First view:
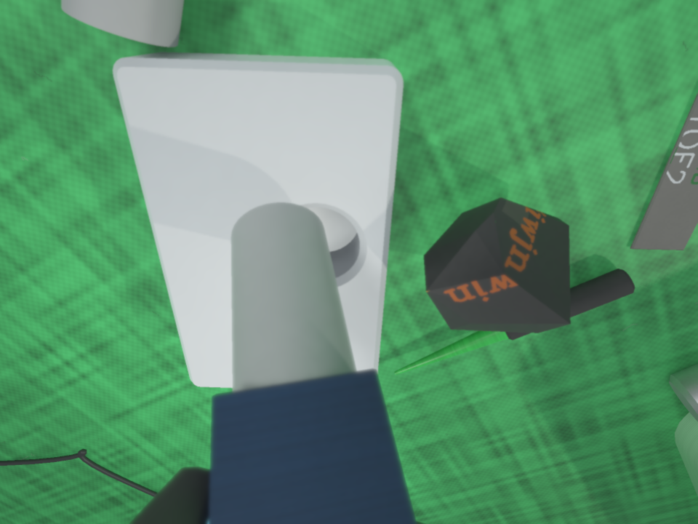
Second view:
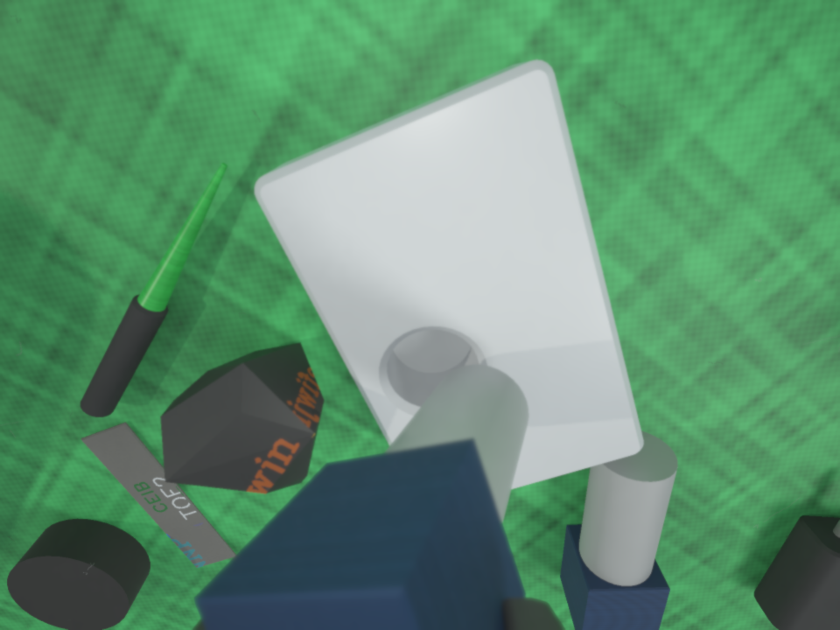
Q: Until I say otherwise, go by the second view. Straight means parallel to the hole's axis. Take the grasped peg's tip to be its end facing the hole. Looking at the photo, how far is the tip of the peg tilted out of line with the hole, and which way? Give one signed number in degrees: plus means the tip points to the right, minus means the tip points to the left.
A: 17°

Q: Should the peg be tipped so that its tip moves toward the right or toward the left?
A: Its tip should move toward the left.

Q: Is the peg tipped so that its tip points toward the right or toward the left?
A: Its tip points toward the right.

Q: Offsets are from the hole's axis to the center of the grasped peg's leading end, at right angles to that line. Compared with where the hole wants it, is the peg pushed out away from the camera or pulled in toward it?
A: Pushed out

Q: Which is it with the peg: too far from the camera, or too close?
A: Too far from the camera, 6 mm.

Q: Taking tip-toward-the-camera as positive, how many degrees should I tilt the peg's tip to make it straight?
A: 15 degrees

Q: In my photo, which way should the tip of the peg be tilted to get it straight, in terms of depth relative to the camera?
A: Toward the camera

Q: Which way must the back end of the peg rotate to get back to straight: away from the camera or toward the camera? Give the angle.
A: Away from the camera, 15°

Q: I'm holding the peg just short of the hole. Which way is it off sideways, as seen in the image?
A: Right.

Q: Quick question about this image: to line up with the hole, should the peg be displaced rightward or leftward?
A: It should be displaced leftward.

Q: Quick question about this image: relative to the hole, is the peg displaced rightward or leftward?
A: It's displaced rightward.
